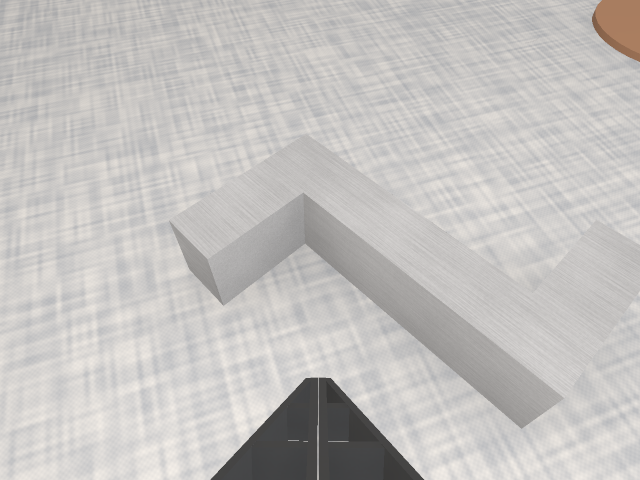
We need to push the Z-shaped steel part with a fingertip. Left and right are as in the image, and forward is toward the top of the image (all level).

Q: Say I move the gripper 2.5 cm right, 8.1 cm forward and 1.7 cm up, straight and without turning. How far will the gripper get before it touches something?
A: About 4.2 cm

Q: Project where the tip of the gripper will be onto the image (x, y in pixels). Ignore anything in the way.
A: (388, 151)

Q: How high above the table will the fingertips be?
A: 3.0 cm

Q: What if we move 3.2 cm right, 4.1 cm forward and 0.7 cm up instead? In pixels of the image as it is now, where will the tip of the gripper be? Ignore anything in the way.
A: (414, 256)
